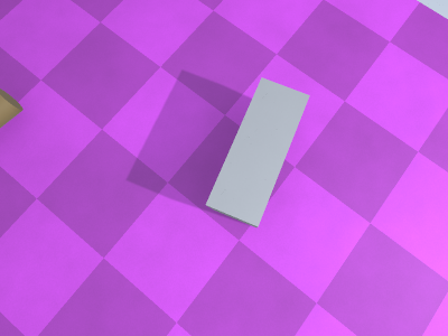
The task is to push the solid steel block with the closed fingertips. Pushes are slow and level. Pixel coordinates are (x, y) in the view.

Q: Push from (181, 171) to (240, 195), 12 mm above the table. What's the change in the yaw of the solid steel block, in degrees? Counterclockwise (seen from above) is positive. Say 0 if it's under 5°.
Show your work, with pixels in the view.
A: In the view, it goes mostly right.
The center of mass is at (259, 156).
The push's line passes below the center of mass.
Pushing right, below the center of mass, turns it counterclockwise.
Answer: 30
